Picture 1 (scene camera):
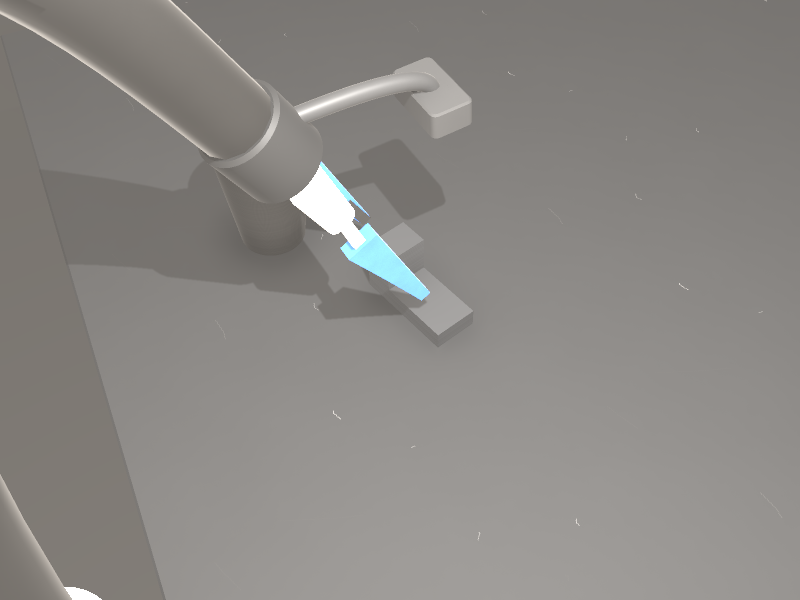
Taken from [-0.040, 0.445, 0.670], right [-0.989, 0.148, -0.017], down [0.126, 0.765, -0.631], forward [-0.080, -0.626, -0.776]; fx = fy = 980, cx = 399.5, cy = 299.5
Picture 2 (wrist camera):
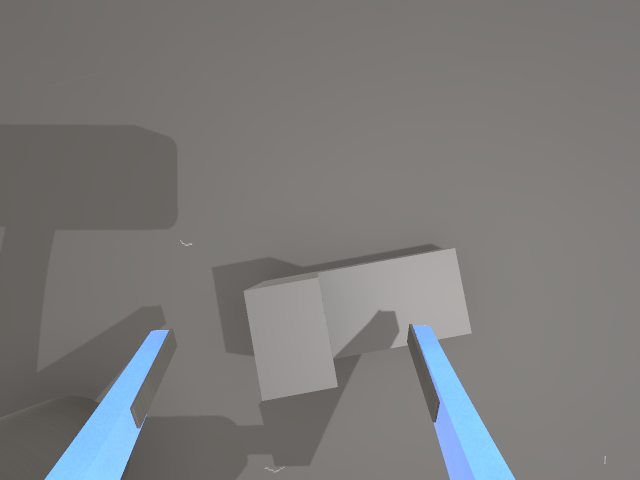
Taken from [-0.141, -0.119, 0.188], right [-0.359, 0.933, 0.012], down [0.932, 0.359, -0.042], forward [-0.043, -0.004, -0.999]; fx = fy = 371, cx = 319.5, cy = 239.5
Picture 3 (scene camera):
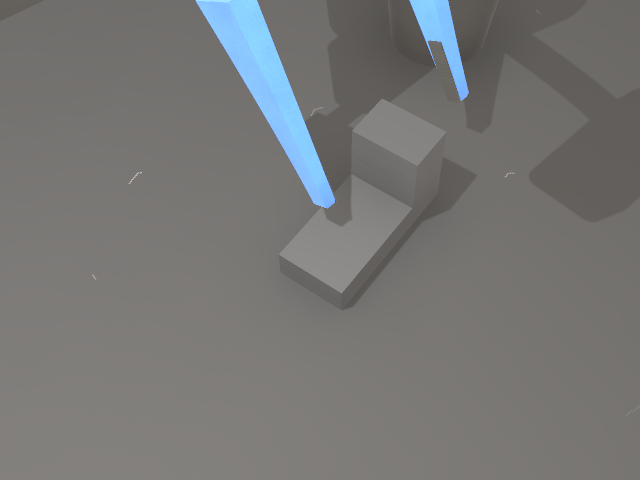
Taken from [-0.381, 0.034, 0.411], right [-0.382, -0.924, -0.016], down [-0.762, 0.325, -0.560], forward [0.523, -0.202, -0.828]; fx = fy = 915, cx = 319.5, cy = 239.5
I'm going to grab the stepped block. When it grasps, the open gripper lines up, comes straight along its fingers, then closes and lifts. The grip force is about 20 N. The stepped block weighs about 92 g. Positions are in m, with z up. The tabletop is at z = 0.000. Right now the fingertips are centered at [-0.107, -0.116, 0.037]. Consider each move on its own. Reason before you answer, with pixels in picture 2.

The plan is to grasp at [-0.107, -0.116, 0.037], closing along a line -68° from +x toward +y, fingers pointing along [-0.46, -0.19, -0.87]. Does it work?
Open fingertips: [175, 337] and [407, 332]
Their height above the table: 0.037 m
Way in: clear.
The fingers overlap it by 0.022 m from their tips.
Width at the pads: 0.030 m
Once gripped, the pads press on it head-on.
Weight: about 92 g
Center of mass: [338, 313]
The pads can hold that.
Answer: Yes.

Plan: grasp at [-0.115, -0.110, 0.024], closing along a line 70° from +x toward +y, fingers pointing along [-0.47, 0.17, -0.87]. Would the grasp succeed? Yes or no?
Open fingertips: [233, 246] and [396, 387]
Their height above the table: 0.024 m
Way in: clear.
The fingers overlap it by 0.036 m from their tips.
Width at the pads: 0.047 m
Once gripped, the pads press on it head-on.
Weight: about 92 g
Center of mass: [338, 313]
The pads can hold that.
Answer: Yes

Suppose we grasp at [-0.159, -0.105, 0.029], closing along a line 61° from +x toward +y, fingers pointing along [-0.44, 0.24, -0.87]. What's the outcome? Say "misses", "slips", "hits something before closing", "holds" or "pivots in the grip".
Open fingertips: [291, 145] and [431, 312]
Their height above the table: 0.029 m
Way in: clear.
Between the pads: nothing. They close 0.007 m to the side of it.
Answer: misses
